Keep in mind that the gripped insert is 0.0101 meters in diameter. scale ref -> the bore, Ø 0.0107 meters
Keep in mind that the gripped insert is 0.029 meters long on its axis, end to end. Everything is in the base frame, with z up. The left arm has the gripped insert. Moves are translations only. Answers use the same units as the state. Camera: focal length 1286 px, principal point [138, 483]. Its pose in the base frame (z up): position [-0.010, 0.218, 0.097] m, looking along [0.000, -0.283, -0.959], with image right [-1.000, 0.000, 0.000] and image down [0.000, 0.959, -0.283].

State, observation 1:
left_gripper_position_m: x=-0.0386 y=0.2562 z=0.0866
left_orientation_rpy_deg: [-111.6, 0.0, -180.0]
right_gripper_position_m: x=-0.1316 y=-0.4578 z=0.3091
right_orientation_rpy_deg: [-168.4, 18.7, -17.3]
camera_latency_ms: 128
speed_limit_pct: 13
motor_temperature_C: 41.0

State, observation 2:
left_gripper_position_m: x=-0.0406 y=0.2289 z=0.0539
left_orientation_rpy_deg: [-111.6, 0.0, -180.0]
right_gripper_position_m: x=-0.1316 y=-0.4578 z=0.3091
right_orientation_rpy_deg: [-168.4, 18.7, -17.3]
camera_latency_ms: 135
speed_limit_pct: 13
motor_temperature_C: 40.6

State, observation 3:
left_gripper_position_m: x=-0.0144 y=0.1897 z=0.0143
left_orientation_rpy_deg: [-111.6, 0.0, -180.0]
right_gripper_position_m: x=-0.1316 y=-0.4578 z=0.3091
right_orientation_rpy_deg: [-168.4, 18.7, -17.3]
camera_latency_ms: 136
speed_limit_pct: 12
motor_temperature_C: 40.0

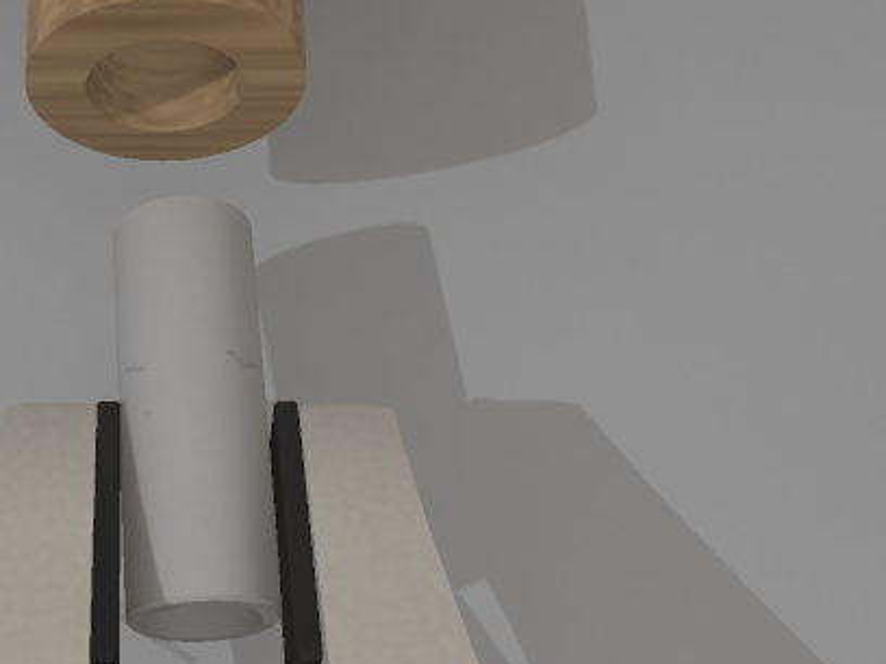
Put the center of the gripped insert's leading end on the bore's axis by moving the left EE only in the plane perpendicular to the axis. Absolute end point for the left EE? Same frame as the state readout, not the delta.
x=-0.0130 y=0.1897 z=0.0234
